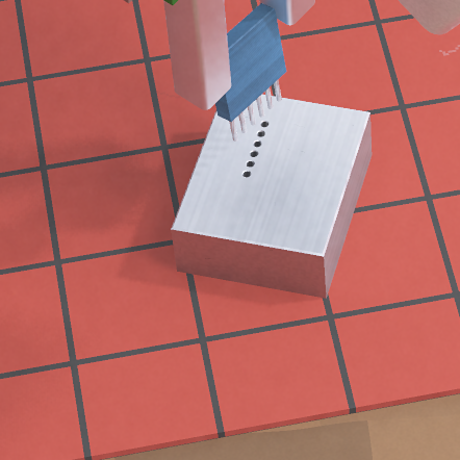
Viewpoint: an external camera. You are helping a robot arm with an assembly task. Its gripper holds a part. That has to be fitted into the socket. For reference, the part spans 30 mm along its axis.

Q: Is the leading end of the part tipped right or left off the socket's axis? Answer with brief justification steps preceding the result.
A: Leading end at (257, 119)
30 mm back along its center line: (239, 30)
If it were straight, that would be at (250, 38)
The difference has a component of 9.7 px left
At about 4.06 px/mm, that's 9.7 / 4.06 = 2.4 mm
Its back end leans asin(2.4 / 30) = 5° that way, so its leading end points right
Answer: Right
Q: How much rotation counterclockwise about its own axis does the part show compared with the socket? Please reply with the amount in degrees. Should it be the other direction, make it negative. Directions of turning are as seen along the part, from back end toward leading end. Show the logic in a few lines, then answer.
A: Across its leading end, its midline runs from (234, 140) to (280, 98)
Matched to the socket, that would run from (247, 144) to (267, 95)
So it's rolled about 24° clockwise
Answer: -24
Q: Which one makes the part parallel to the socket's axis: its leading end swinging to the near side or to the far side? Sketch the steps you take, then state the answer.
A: If it were straight, the part would be seen about 42° from end-on
It's seen about 48° from end-on
Its back end leans 48 - 42 = 6° to the far side, so its leading end points to the near side
Answer: Far side
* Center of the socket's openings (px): (255, 148)
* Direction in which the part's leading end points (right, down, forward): [0.11, 0.71, 0.70]
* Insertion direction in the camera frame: [0.02, 0.63, 0.78]
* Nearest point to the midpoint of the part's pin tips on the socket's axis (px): (252, 118)
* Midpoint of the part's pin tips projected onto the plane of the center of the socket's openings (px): (260, 149)
